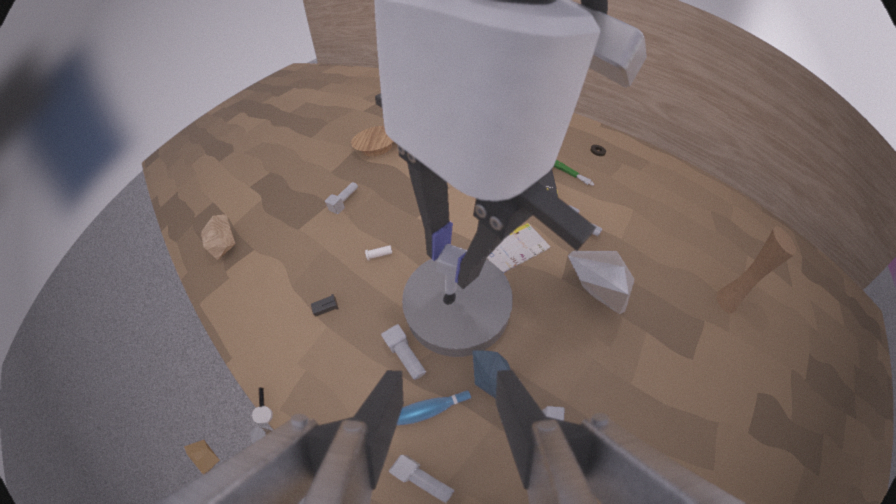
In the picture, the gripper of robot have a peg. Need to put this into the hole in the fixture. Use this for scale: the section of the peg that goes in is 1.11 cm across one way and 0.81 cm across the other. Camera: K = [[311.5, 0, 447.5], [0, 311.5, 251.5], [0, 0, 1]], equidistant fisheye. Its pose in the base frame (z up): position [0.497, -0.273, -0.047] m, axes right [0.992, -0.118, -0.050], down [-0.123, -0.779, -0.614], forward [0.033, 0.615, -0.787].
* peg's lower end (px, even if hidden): (450, 288)
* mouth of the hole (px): (449, 297)
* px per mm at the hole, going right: 1.3
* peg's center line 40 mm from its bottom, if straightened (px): (447, 256)
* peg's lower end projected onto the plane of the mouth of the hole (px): (451, 299)

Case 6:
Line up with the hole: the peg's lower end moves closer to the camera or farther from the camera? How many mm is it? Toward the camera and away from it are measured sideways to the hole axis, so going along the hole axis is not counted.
farther, 1.1 mm

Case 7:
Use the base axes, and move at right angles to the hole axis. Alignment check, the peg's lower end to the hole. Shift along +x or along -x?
-x

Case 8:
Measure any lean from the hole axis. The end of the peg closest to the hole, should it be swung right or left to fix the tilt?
It should be swung right.

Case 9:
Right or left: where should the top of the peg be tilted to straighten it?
left

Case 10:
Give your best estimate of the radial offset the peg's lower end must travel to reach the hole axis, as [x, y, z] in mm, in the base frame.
[-1.4, 1.1, 0.0]

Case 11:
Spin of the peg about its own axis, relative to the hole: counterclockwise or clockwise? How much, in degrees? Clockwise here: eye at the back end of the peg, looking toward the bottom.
counterclockwise, 2°

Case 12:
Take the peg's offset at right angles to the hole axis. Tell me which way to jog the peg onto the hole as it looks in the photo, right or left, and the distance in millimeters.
Left, 1.5 millimeters

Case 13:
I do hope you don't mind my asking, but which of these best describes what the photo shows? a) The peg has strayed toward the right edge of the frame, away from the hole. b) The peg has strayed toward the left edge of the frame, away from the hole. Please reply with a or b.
a

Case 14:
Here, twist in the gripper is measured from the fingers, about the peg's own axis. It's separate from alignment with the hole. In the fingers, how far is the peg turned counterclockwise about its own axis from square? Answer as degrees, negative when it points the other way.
24

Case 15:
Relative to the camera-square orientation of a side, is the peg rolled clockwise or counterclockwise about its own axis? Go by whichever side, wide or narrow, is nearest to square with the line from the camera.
clockwise
